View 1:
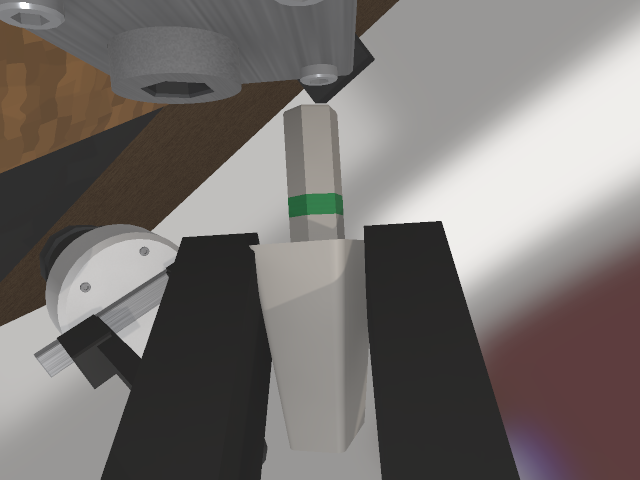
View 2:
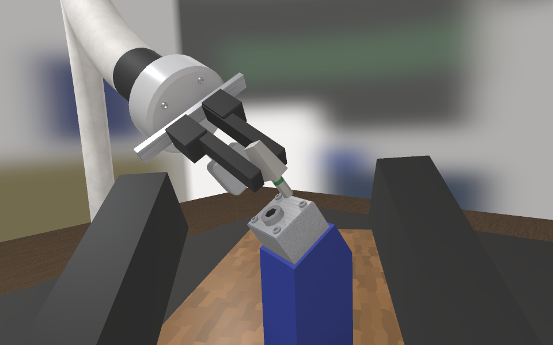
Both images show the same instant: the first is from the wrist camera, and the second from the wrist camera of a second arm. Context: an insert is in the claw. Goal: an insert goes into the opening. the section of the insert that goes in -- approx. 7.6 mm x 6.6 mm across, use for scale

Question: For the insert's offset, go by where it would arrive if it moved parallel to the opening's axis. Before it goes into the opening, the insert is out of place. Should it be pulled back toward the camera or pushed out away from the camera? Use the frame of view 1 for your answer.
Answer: Pulled back
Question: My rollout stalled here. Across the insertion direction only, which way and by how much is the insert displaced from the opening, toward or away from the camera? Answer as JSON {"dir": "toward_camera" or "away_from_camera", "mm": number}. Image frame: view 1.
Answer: {"dir": "away_from_camera", "mm": 3}
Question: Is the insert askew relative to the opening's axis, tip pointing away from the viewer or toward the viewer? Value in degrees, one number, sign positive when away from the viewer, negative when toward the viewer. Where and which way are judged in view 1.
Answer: 6
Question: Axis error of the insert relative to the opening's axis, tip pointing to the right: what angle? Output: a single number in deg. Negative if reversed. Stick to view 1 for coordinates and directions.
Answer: 1
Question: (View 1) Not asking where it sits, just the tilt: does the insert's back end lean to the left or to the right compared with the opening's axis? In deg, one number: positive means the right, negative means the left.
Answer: -1
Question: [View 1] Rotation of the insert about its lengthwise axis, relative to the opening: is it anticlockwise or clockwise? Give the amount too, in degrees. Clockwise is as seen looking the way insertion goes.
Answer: 15° anticlockwise
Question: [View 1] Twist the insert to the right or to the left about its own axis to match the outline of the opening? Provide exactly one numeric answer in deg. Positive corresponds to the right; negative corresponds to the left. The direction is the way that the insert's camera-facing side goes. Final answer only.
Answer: 15
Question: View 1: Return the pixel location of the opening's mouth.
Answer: (178, 90)
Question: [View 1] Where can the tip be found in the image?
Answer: (310, 111)
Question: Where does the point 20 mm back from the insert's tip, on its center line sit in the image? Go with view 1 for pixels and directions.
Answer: (319, 256)
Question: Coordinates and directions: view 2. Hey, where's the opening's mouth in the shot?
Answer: (270, 212)
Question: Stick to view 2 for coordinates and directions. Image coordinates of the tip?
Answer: (288, 195)
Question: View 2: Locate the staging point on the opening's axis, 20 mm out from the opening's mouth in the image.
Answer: (255, 191)
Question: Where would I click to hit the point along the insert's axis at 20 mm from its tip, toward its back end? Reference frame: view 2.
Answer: (272, 173)
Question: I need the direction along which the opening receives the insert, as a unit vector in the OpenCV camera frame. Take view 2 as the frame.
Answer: [0.51, 0.77, 0.39]
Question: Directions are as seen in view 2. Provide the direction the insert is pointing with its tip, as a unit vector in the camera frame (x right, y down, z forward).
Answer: [0.56, 0.77, 0.30]
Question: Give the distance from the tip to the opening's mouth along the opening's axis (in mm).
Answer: 3
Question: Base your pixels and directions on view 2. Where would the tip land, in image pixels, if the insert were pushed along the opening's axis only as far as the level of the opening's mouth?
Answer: (291, 198)
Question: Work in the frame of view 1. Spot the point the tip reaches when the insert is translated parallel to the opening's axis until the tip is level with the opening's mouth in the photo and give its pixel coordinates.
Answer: (308, 90)
